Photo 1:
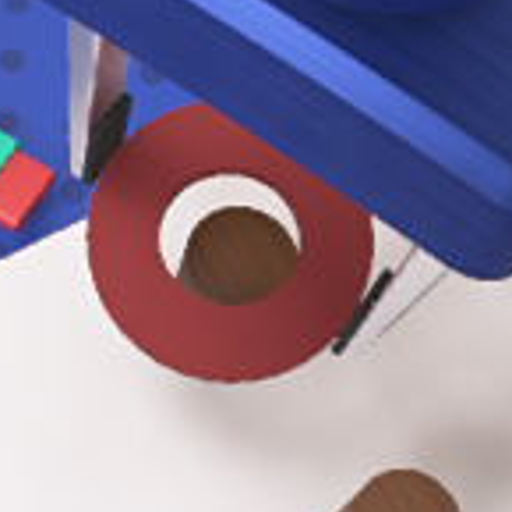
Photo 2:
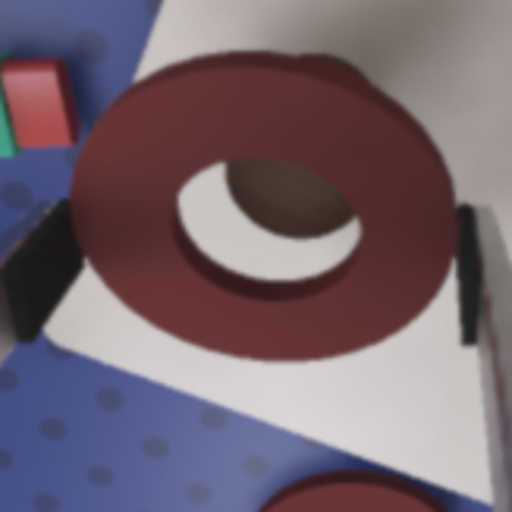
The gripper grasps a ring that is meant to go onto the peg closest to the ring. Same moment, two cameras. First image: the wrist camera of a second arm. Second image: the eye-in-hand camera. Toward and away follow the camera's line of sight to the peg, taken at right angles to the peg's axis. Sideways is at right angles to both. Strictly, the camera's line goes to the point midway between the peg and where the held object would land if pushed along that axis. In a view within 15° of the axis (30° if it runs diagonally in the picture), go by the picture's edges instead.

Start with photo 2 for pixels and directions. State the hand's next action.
Swing the ring's back end 4° left and 12° toward the camera, pivoting on its leading end. Move the ring 2.1 mm right and 3.8 mm toward the camera. Then push it straight on.
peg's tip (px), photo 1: [242, 257]
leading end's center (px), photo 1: [229, 242]
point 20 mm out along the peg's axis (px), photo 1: [259, 218]
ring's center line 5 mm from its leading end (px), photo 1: [230, 236]
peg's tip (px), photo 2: [298, 175]
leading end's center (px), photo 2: [271, 213]
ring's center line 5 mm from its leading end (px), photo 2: [267, 233]
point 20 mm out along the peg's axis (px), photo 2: [280, 231]
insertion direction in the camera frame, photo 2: [-0.02, -0.41, 0.91]
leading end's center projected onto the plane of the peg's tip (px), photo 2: [279, 190]
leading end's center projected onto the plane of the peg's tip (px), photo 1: [222, 259]
